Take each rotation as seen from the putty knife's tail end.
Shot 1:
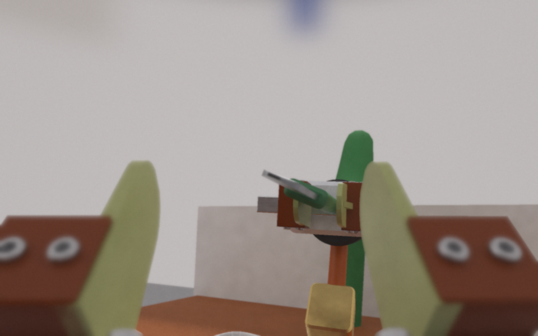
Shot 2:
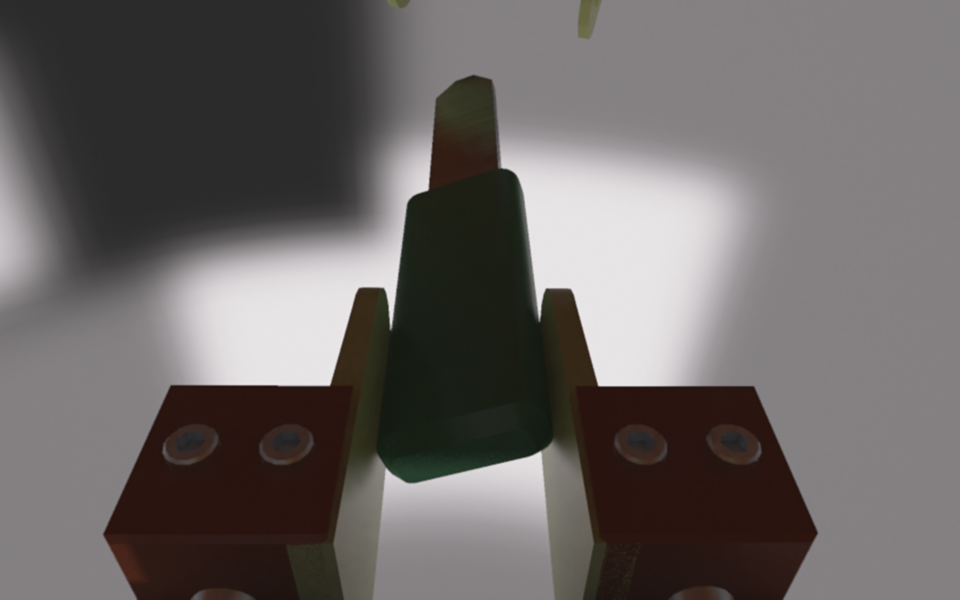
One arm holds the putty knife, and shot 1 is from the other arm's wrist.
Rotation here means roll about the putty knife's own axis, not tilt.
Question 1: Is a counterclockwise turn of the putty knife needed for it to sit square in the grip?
No
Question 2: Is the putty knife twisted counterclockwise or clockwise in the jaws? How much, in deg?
Counterclockwise, 20 degrees
